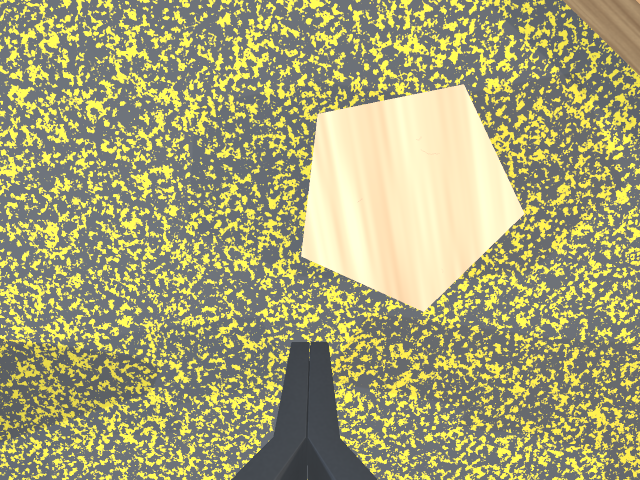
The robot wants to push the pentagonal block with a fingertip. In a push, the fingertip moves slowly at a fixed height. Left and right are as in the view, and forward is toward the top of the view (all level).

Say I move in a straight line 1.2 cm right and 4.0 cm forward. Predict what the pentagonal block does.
It slides, and turns clockwise by about 20° (seen from above).
